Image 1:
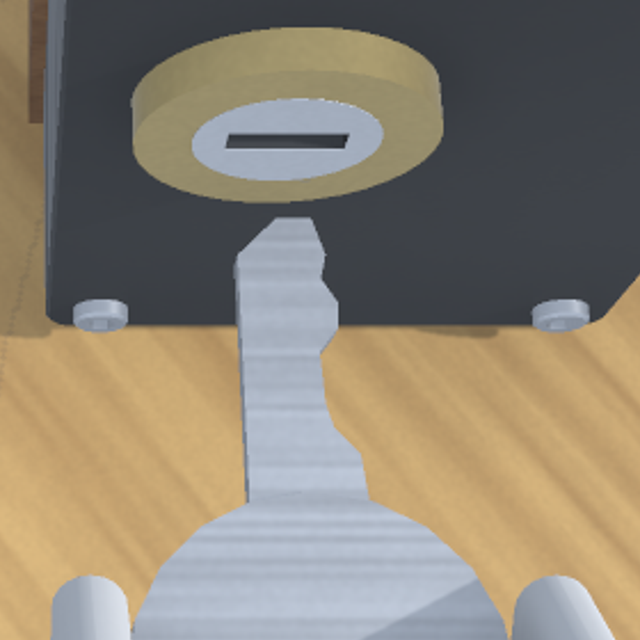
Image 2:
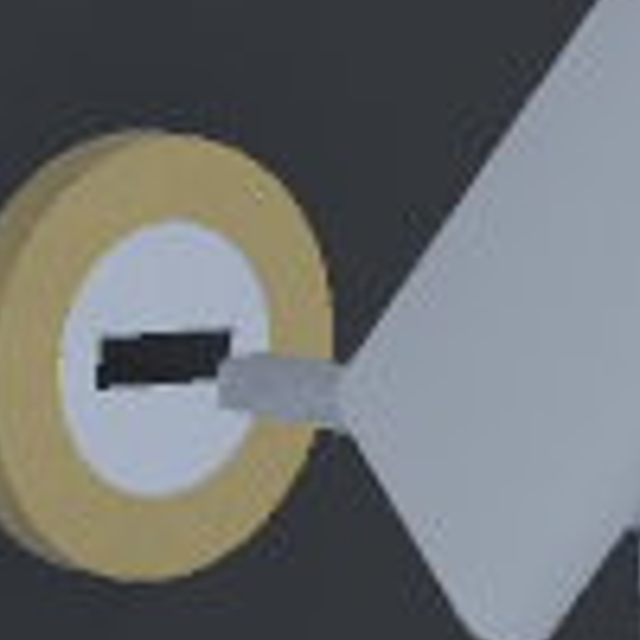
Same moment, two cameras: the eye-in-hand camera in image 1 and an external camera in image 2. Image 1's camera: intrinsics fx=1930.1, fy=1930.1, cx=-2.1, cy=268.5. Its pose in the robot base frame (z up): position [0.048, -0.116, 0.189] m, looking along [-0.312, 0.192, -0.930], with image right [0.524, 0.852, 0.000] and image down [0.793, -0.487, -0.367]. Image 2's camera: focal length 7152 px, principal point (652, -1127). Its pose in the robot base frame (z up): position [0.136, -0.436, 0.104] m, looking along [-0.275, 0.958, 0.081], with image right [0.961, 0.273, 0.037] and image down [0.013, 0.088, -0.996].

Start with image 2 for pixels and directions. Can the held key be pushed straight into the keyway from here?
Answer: Yes. It's lined up and straight, so guide it straight in.
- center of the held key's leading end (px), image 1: (291, 223)
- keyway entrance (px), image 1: (286, 141)
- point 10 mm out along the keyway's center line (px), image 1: (293, 261)
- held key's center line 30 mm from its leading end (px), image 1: (315, 615)
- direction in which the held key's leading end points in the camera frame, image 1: [0.00, -0.93, 0.37]
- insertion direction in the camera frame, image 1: [0.00, -0.93, 0.37]
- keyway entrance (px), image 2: (164, 358)
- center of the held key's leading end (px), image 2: (245, 374)
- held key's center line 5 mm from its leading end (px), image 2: (304, 385)
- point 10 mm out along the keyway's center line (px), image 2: (282, 380)
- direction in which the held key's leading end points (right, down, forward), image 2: [-0.68, 0.03, 0.74]
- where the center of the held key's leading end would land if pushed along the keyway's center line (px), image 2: (164, 359)
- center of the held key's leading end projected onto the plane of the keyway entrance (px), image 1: (286, 141)
